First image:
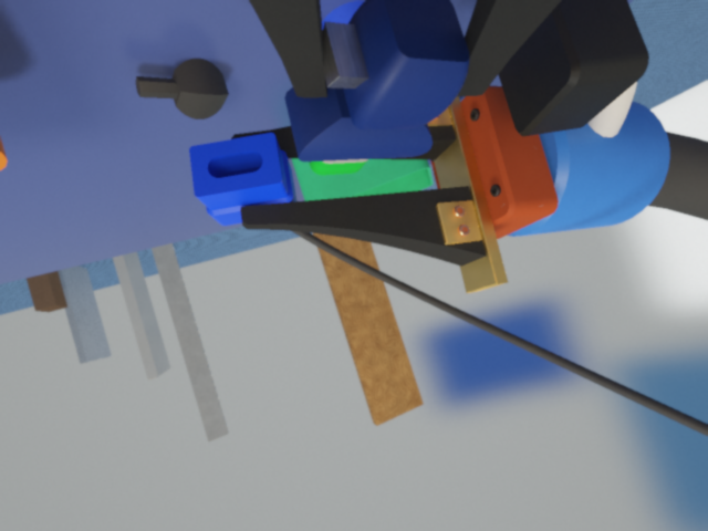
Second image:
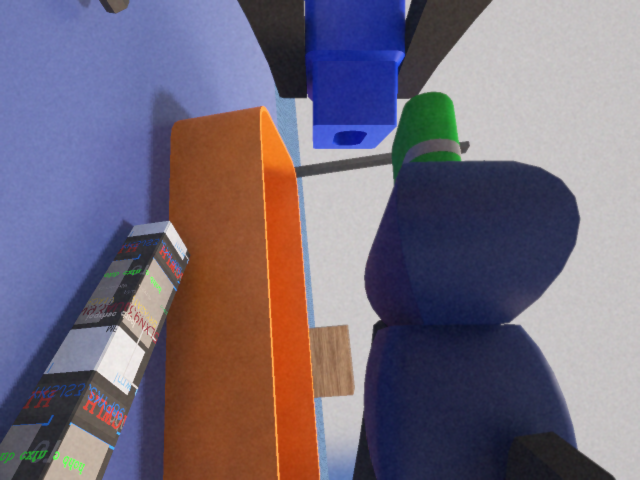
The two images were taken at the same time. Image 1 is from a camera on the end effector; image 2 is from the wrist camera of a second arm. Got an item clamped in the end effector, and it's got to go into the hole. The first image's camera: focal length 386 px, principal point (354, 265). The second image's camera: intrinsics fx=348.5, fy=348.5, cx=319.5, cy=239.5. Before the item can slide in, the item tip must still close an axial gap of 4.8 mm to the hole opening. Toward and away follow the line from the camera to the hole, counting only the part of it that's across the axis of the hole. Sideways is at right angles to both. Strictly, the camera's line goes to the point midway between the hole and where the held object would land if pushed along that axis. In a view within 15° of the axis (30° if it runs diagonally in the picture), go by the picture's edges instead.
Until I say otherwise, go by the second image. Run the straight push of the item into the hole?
Not yet. Swing the item's tail end 3.4° left and 21.3° away from the camera, pivoting on its tip. Turn it 3.3° clockwise, as seen from its tail end. Shift the item 14.0 mm left and 30.9 mm away from the camera. Then guide it straight in.
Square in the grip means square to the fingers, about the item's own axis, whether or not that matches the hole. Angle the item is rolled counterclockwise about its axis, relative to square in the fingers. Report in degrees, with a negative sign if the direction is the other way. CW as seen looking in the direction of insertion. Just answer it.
14.1
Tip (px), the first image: (335, 164)
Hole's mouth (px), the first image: (235, 164)
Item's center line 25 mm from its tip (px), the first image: (365, 118)
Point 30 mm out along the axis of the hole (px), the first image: (200, 112)
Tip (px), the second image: (418, 127)
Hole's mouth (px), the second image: (348, 138)
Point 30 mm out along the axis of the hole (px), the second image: (348, 253)
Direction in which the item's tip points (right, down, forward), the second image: [-0.01, -0.96, 0.29]
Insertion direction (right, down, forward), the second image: [-0.01, -1.00, -0.08]
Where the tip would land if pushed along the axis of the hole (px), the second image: (419, 97)
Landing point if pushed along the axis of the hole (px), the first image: (335, 170)
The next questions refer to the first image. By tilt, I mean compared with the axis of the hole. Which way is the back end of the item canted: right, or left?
It's canted right.
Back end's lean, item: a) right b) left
a
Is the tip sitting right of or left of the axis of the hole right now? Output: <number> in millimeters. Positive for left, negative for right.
-30.7
